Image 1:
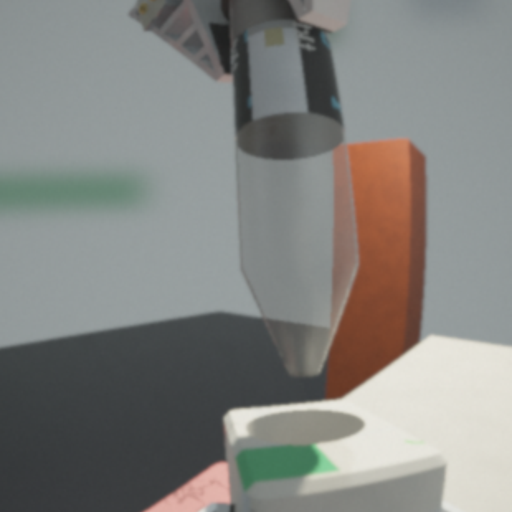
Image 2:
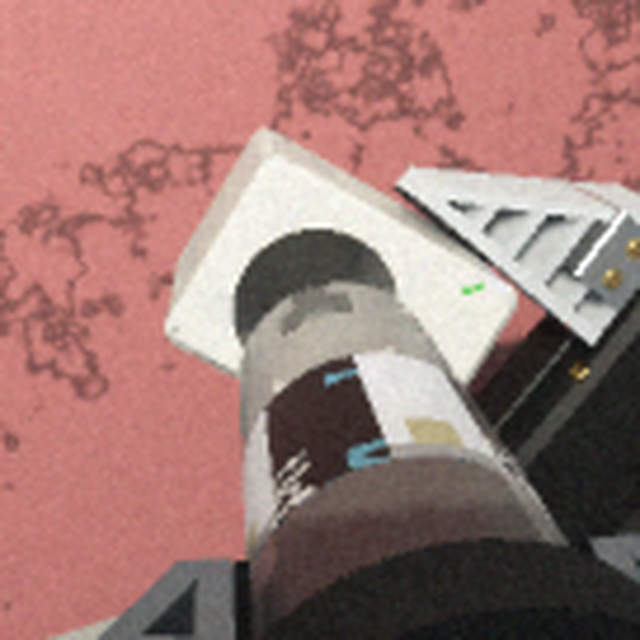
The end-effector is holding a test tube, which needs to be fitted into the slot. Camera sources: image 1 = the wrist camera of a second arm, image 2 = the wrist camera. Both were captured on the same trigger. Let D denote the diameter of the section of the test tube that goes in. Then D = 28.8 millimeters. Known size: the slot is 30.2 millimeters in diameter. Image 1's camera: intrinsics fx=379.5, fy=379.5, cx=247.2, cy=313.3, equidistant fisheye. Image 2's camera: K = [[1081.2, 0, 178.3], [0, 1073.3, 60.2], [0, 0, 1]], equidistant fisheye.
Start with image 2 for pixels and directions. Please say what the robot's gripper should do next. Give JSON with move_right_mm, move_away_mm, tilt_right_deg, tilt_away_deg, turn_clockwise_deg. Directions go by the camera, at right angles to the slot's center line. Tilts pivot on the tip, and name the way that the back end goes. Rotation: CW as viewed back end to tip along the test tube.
{"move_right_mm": 0.0, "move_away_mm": 0.0, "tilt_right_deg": 0, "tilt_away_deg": 0, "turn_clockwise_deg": 0}
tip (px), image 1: (304, 373)
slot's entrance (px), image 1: (305, 424)
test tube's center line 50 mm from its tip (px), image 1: (293, 174)
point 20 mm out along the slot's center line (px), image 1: (303, 345)
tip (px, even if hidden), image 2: (322, 329)
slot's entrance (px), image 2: (316, 309)
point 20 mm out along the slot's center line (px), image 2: (326, 341)
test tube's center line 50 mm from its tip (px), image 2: (358, 438)
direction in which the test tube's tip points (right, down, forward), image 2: [0.04, -0.03, 1.00]
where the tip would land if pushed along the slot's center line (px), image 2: (316, 309)
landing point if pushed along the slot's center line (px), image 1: (305, 424)
